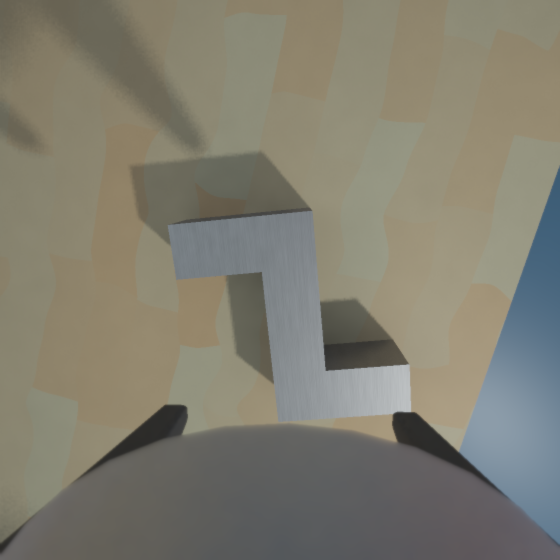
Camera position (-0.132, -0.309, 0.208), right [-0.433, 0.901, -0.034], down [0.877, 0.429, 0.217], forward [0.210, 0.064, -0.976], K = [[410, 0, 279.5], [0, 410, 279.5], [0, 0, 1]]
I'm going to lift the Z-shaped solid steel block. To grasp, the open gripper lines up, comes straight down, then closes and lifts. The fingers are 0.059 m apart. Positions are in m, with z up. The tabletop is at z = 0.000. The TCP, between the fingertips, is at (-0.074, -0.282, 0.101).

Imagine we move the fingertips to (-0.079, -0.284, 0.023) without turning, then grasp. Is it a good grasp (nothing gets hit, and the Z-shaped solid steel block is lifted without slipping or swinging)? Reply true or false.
true

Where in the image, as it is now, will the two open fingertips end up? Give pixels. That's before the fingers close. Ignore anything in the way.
(230, 315) and (355, 318)

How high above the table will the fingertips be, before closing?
0.023 m
